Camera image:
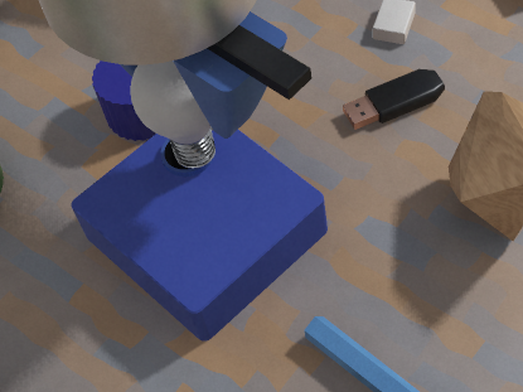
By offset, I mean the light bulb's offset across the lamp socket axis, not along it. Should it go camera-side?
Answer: No.
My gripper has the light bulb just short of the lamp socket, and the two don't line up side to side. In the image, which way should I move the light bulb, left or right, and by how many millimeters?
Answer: Left, 3.1 mm
